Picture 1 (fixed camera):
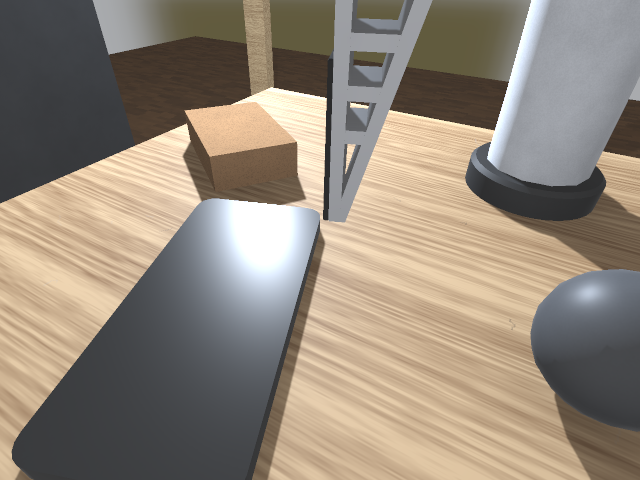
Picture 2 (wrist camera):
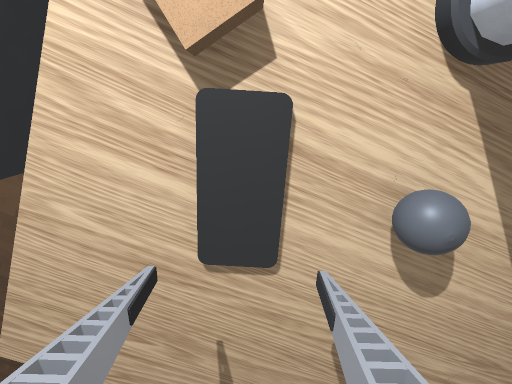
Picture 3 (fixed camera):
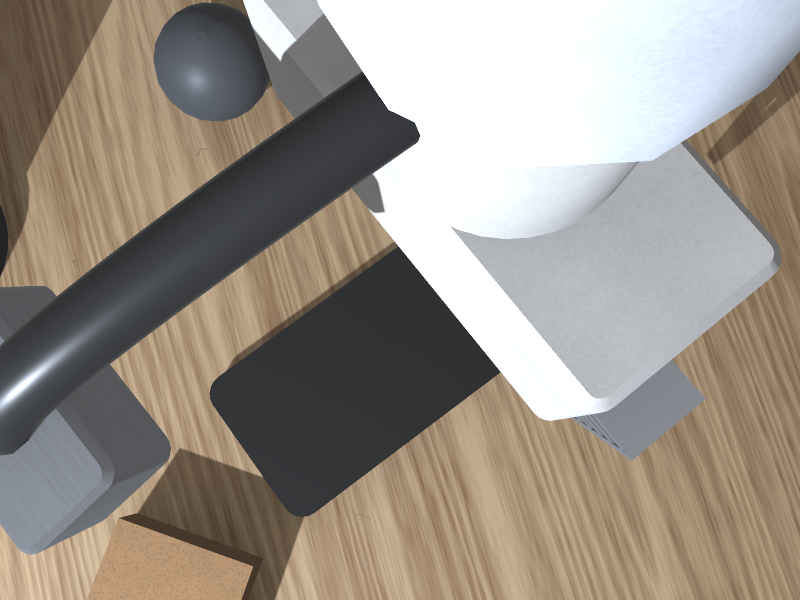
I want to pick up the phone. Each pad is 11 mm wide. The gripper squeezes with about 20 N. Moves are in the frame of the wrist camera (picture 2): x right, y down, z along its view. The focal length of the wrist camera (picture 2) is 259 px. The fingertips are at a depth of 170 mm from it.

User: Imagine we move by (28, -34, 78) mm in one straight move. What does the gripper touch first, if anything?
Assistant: The phone

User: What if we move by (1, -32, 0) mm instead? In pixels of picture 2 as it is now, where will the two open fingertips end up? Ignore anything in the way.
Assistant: (158, 224) and (318, 229)

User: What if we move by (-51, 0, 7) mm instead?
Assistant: (87, 270) and (240, 274)
